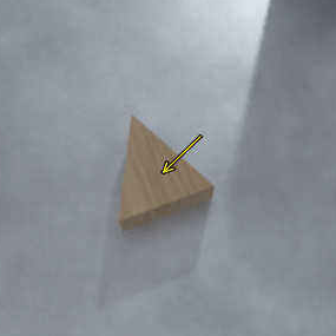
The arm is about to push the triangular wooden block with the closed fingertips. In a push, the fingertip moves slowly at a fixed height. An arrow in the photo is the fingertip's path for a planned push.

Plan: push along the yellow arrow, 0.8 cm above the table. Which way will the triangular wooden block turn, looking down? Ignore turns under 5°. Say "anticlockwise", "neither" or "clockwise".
neither
